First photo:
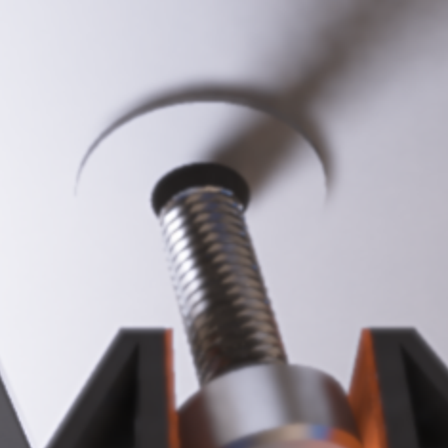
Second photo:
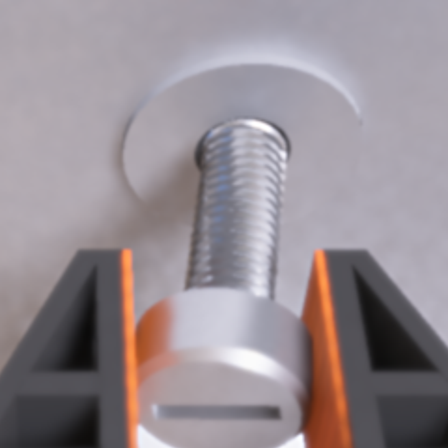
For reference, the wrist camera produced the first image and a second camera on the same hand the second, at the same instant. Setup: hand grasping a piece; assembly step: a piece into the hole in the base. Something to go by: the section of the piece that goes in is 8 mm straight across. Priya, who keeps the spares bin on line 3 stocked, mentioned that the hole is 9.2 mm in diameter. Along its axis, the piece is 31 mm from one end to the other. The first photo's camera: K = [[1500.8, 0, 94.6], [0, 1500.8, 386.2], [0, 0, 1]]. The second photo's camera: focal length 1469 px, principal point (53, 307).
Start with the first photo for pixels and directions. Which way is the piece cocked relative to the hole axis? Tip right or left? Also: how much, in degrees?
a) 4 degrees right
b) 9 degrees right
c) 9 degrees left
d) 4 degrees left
c
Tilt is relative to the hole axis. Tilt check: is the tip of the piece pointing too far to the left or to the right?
left
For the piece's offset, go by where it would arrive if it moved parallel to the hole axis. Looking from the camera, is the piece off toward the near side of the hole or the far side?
Far side
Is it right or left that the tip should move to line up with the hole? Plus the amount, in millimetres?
right, 0.2 mm
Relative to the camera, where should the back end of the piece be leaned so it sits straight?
Toward the camera
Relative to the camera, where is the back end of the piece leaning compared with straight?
Away from the camera
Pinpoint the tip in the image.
(199, 215)
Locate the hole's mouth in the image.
(200, 198)
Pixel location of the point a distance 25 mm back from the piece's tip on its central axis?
(260, 432)
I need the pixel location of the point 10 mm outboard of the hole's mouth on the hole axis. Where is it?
(205, 279)
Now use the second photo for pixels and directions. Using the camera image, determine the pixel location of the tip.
(244, 148)
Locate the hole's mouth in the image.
(242, 152)
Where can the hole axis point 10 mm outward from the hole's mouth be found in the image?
(251, 231)
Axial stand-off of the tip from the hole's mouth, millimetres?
0.7 mm
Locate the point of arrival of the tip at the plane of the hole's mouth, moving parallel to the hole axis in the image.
(244, 142)
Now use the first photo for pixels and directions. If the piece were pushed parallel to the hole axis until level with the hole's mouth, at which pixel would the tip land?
(199, 209)
